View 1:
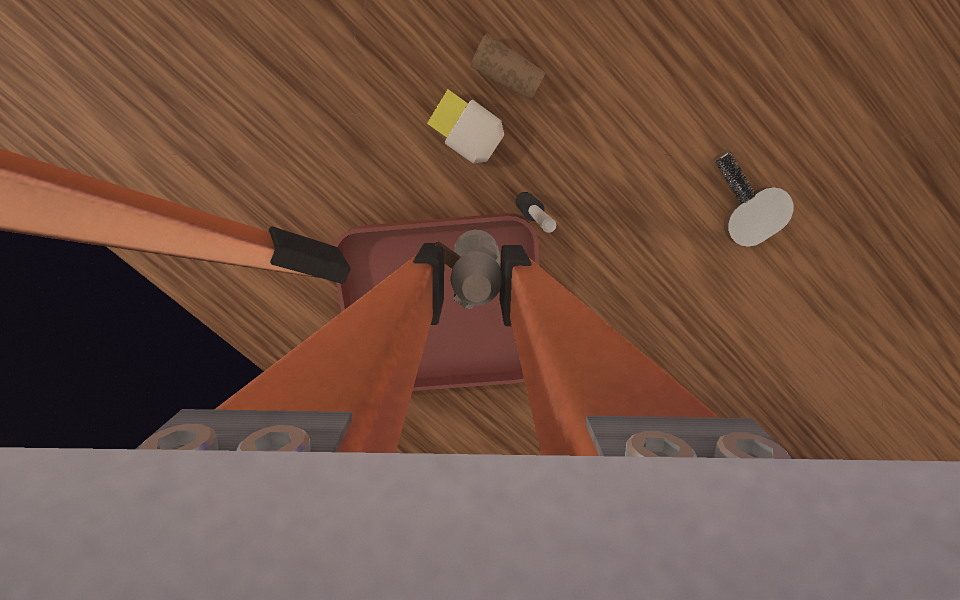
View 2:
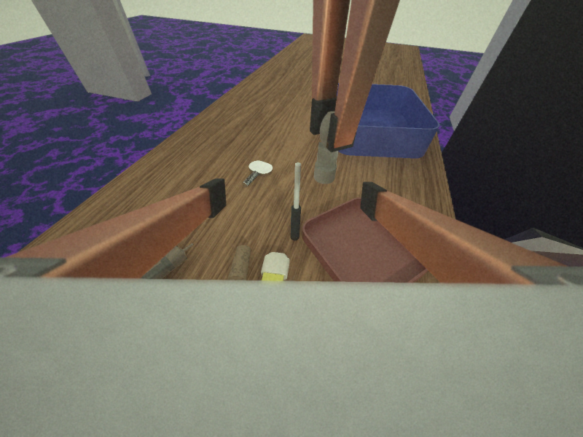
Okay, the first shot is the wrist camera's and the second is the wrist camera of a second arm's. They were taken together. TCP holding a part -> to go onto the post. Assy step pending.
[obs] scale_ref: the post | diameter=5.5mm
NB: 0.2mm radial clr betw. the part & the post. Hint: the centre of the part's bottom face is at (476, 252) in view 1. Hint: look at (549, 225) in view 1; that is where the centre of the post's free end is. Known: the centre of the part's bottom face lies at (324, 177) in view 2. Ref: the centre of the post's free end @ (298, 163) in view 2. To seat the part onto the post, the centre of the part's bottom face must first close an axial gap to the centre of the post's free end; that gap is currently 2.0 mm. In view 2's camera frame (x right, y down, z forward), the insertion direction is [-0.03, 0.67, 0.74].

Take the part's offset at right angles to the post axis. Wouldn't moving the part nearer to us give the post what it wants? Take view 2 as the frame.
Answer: No
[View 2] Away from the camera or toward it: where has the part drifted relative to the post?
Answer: Toward it
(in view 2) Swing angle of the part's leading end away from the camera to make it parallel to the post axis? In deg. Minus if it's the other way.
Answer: 0.9
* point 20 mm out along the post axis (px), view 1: (557, 233)
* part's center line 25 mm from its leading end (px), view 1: (476, 266)
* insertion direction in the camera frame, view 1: [0.01, -0.28, 0.96]
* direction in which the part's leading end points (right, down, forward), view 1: [-0.01, -0.28, 0.96]
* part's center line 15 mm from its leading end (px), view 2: (326, 162)
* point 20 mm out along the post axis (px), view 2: (299, 143)
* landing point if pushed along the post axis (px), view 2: (323, 179)
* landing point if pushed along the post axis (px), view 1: (476, 251)
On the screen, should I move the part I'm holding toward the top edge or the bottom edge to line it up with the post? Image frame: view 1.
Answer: top
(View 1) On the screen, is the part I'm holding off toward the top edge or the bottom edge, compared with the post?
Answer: bottom
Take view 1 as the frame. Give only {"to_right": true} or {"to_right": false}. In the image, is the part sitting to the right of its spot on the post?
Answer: {"to_right": false}
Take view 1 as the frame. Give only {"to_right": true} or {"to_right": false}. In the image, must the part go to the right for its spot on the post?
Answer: {"to_right": true}
